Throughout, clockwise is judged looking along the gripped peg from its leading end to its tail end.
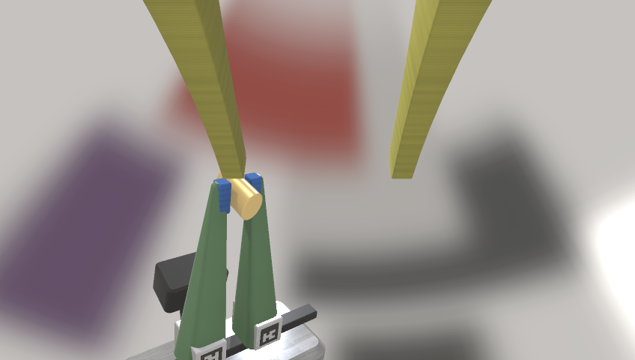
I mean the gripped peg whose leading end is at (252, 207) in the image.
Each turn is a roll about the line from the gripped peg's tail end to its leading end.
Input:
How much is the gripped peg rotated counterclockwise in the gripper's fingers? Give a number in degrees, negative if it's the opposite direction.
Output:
-30
